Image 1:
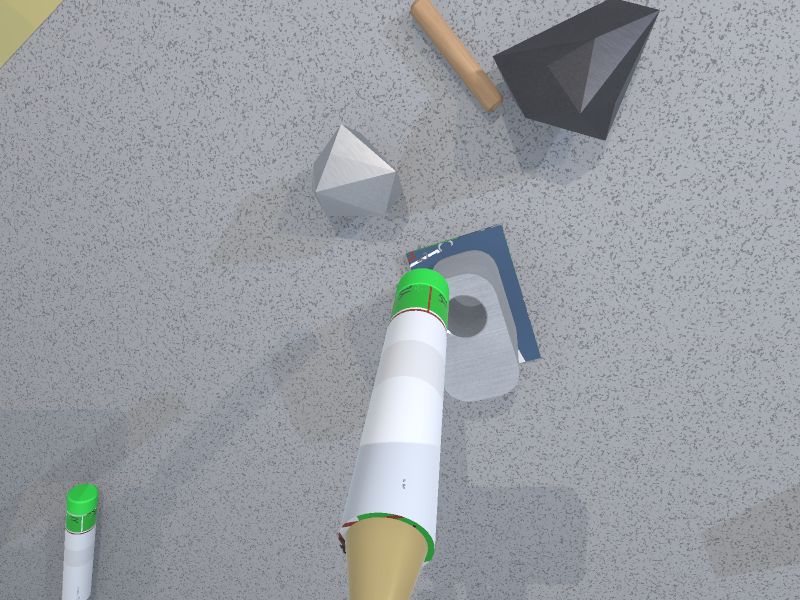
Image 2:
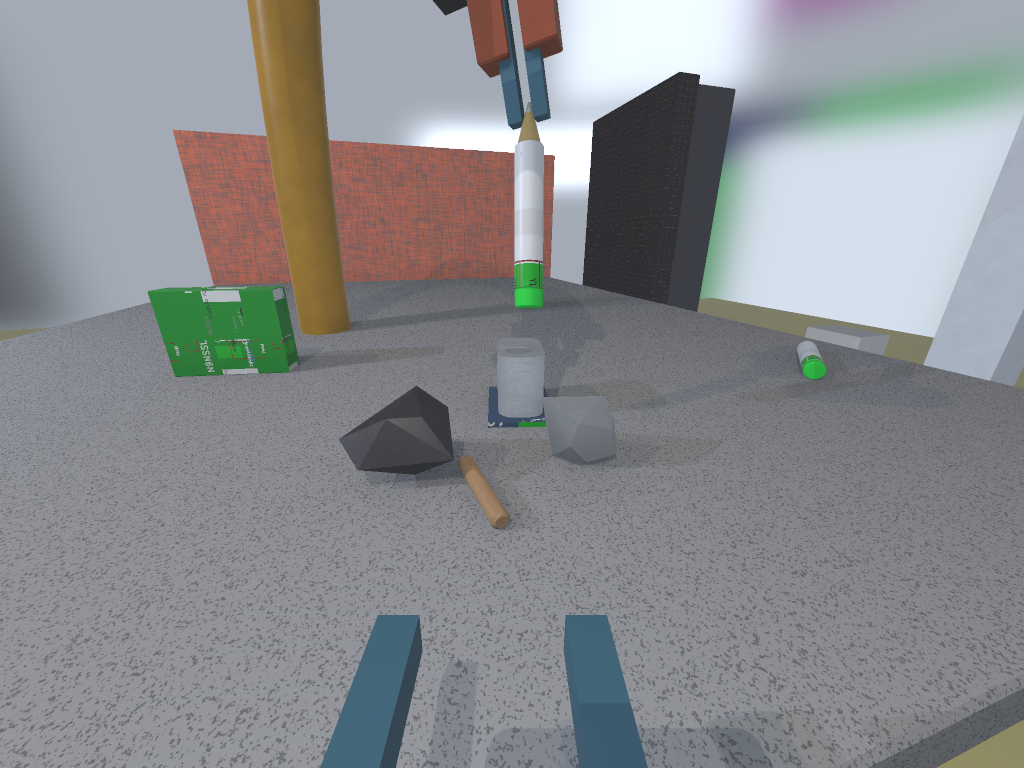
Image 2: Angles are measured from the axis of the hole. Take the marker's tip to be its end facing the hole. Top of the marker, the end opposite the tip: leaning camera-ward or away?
Away
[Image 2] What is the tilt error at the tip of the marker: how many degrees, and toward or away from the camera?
13° toward the camera
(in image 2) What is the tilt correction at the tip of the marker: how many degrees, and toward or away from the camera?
13° away from the camera
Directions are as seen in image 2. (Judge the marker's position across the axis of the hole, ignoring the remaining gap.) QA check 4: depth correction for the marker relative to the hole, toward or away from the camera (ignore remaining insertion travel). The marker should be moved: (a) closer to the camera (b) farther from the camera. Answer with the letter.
b
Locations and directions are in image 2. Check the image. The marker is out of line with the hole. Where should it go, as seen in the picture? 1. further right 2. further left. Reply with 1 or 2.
2
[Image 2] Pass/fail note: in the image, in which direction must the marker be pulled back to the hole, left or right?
Left
